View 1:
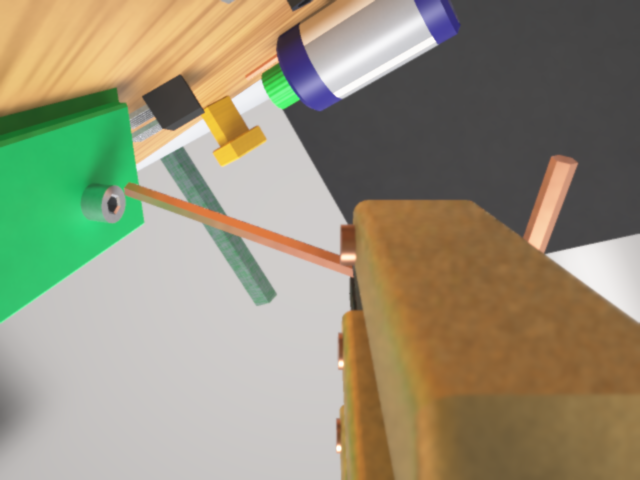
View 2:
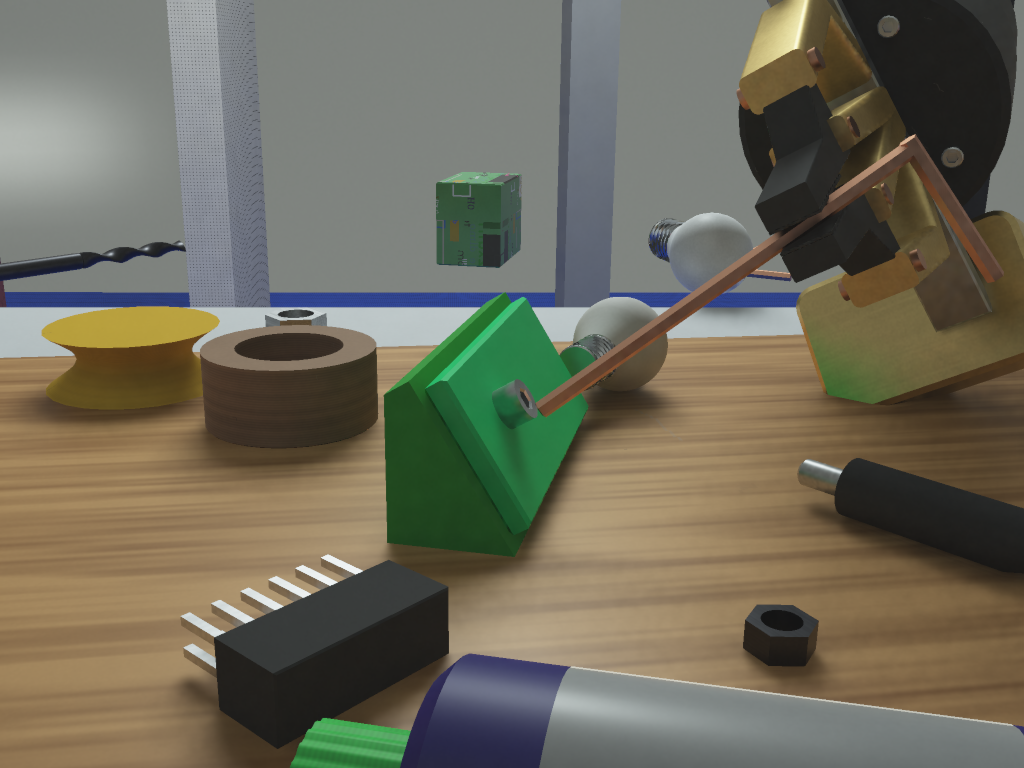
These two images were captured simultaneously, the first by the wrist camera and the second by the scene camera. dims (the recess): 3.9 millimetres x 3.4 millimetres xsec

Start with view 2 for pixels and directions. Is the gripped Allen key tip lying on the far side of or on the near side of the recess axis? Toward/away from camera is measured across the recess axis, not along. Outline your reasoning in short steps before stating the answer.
View 2: leading end at x=540, y=410, recess at x=526, y=398
View 1: leading end at x=128, y=188, recess at x=113, y=204
Let g be the gap along the axis, d the offset away from view 2's camera, and s the offset downward in view 2
s ≈ 3.3 mm
In view 2 it looks 1.3 mm out along the axis: 0.95 g + 0.32 d = 1.3
In view 1 it looks 2.6 mm out along the axis: 0.82 g - 0.56 d - 0.15 s = 2.6
Solving: g = 2.2 mm, d = -2.4 mm
Answer: near side

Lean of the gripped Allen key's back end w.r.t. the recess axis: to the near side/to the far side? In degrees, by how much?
10° to the far side

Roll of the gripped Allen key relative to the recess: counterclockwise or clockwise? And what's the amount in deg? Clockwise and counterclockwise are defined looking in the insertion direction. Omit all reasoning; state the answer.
3° counterclockwise

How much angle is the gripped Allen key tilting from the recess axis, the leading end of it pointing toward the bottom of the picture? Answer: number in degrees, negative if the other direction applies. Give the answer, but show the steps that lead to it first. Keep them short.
Leading end at x=540, y=410
50 mm back along its center line: x=763, y=253
If it were straight, that would be at x=784, y=286
The difference has a component of 39.9 px toward the top of the picture
At about 5.65 px/mm, that's 39.9 / 5.65 = 7.1 mm
Its back end leans asin(7.1 / 50) = 8° that way, so its leading end points toward the bottom of the picture
Answer: 8

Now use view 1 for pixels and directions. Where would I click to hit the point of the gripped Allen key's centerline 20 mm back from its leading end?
x=202, y=215

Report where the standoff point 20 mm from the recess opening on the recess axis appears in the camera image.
x=197, y=215

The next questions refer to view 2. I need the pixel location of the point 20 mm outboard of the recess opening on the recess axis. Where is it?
x=617, y=351

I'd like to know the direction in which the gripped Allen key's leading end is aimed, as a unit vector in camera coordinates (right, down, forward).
[-0.80, 0.57, 0.15]

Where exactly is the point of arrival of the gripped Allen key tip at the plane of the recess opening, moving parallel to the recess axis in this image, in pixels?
x=530, y=415

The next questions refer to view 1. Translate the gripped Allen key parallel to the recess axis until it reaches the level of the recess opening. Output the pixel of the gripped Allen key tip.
x=120, y=187

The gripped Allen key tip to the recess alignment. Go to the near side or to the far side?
near side
